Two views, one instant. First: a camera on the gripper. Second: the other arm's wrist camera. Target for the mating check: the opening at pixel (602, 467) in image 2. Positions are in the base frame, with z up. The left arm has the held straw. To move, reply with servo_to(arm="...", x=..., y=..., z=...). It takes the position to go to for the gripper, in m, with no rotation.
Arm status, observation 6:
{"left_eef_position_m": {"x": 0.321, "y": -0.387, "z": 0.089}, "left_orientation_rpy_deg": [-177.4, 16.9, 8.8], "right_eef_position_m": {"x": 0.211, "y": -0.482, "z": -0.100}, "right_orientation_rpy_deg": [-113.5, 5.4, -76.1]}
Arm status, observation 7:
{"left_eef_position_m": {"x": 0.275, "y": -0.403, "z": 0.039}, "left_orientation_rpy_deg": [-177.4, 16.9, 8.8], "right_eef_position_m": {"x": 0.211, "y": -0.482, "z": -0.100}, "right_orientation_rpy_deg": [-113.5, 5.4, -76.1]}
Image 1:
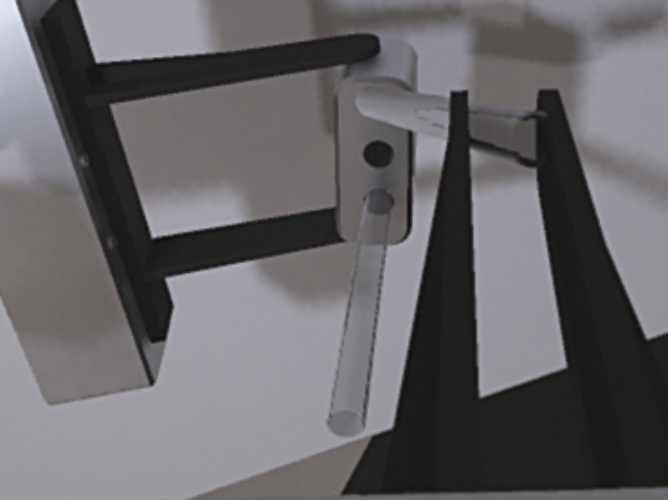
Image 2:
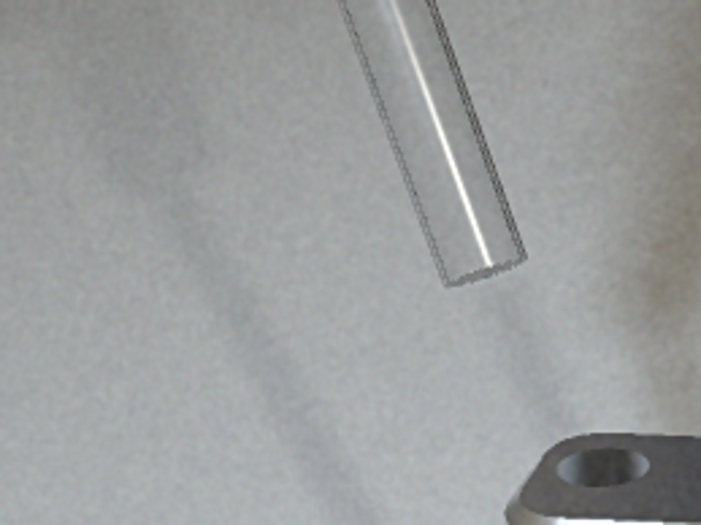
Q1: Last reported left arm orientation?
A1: [-177.4, 16.9, 8.8]
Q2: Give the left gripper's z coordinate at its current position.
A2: 0.039 m
